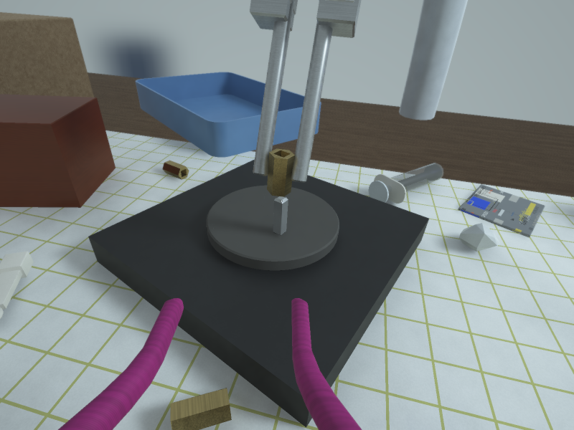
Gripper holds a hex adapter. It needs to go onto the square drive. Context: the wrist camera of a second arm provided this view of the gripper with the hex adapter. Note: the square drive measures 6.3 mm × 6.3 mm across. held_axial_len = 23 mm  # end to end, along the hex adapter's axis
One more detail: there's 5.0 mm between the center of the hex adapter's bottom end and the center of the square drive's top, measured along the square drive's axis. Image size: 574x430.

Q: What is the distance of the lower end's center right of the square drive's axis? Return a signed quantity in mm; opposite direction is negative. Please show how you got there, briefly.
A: Lower end at [278, 191], square drive at [281, 197]
Gap along the axis ≈ 5.0 mm
Pushed straight on, it lands at [278, 198]
Its miss has a component of 2.6 px left
Scale that way ≈ 1.69 px/mm
Offset = 2.6 / 1.69 = 1.5 mm
So: -1.5

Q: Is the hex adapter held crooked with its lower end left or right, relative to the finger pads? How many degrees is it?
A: 1° left

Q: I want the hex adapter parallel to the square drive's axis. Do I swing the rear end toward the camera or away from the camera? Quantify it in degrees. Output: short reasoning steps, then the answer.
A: If it were straight, the hex adapter would be seen about 61° from end-on
It's seen about 60° from end-on
Its rear end leans 61 - 60 = 1° toward the camera, so its lower end points away from the camera
So: 1° away
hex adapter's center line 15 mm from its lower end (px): [280, 167]
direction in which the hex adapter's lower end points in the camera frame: [-0.09, 0.82, 0.56]
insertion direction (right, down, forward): [-0.05, 0.83, 0.55]
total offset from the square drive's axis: 1.8 mm
